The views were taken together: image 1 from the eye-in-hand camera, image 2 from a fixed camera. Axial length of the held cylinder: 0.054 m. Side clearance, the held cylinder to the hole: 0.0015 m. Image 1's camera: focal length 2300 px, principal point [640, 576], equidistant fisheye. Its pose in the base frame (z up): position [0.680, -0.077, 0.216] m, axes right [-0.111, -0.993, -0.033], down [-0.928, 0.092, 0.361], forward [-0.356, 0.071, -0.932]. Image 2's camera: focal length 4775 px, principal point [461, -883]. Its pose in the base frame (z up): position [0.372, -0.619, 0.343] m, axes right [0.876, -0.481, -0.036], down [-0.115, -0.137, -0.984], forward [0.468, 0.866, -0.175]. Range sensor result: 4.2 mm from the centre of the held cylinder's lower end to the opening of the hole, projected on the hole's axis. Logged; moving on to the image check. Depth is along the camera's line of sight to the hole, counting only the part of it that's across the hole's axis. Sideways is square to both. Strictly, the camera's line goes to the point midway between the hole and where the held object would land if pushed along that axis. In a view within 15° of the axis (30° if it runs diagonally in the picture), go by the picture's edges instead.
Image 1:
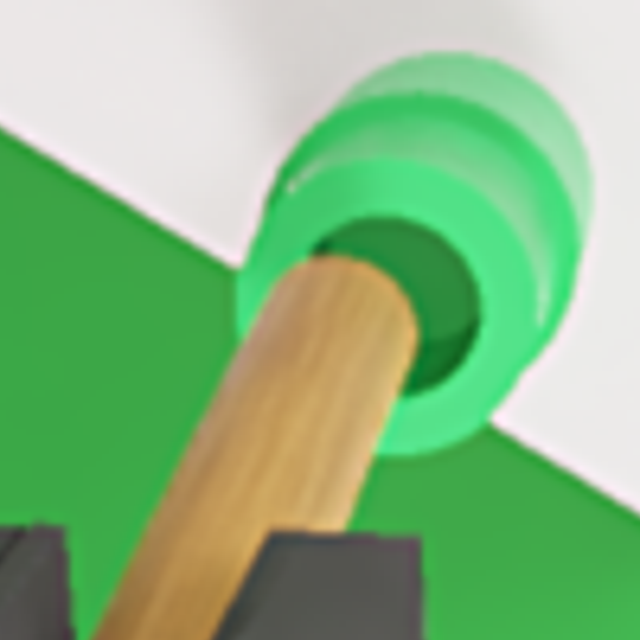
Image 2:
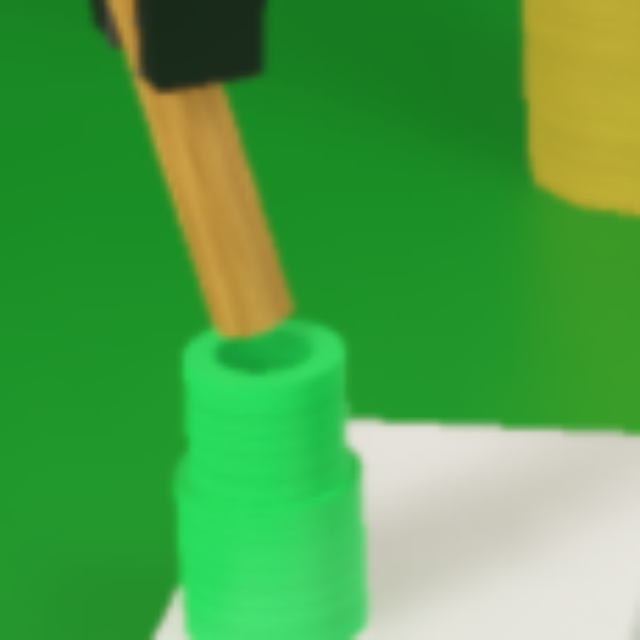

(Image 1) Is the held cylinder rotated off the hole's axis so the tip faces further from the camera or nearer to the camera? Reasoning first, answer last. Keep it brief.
If it were straight, the held cylinder would be seen about 18° from end-on
It's seen about 32° from end-on
Its rear end leans 32 - 18 = 14° further from the camera, so its tip points nearer to the camera
Answer: nearer
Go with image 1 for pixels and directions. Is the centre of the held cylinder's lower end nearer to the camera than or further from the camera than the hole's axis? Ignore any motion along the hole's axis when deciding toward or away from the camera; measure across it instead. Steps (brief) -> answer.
Image 1: tip at [338, 327], hole at [386, 308]
Image 2: tip at [253, 317], hole at [263, 352]
Let g be the gap along the axis, d the offset away from image 1's camera, and s the offset to the right in image 1
s ≈ -2.3 mm
In image 1 it looks 2.8 mm out along the axis: 0.29 g + 0.96 d + 0.02 s = 2.8
In image 2 it looks 4.9 mm out along the axis: 0.91 g + 0.09 d - 0.41 s = 4.9
Solving: g = 4.2 mm, d = 1.7 mm
Answer: further
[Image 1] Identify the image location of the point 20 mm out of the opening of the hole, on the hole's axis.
[344, 386]
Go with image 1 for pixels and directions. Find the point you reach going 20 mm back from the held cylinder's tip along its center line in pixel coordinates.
[270, 474]
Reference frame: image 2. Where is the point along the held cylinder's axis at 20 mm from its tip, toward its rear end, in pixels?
[213, 190]
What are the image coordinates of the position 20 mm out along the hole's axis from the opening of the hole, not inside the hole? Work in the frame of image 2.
[257, 219]
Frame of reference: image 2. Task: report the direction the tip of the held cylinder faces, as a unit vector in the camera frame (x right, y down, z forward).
[0.28, 0.94, 0.18]
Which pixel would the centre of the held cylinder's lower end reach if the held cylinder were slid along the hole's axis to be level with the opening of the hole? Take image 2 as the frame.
[255, 344]
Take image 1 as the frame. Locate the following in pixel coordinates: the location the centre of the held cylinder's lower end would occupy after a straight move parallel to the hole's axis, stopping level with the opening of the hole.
[347, 312]
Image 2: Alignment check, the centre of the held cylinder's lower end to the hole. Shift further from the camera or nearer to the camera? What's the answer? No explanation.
nearer
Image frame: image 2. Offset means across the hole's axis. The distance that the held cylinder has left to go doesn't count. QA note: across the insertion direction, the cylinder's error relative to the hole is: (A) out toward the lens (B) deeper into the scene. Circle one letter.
B
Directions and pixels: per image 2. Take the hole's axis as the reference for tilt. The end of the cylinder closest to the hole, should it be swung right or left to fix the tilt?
It should be swung left.
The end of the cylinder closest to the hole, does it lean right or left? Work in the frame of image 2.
It leans right.
